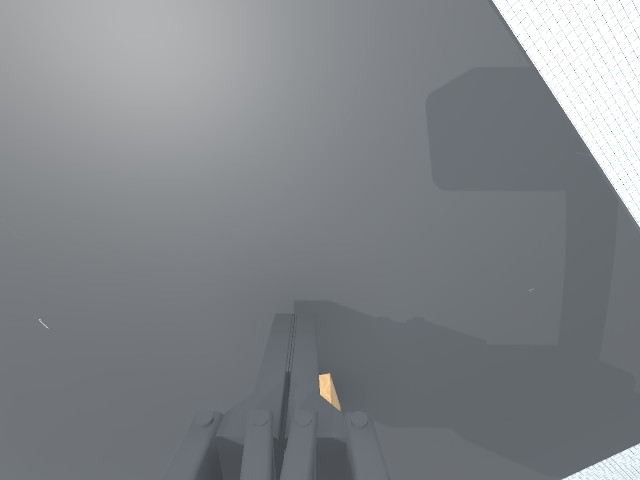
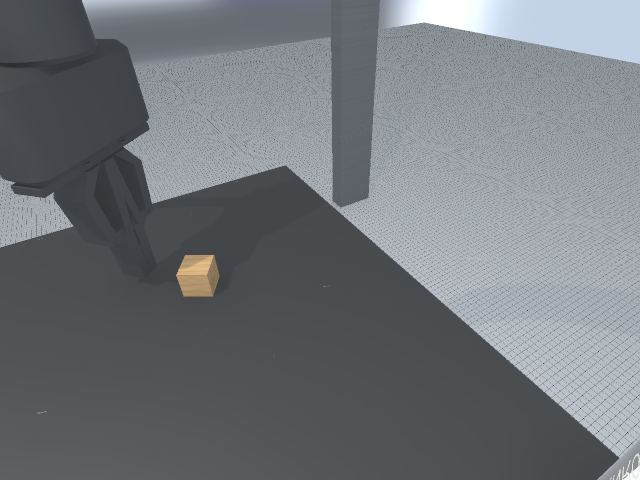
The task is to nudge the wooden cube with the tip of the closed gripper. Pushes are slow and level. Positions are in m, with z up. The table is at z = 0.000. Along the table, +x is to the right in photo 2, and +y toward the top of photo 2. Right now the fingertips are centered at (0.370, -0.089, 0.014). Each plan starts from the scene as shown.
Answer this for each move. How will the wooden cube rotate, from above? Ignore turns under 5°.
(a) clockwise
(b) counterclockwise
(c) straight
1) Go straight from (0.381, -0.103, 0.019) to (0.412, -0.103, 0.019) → b
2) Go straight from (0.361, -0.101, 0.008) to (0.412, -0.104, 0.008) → b
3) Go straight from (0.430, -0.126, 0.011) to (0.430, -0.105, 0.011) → b
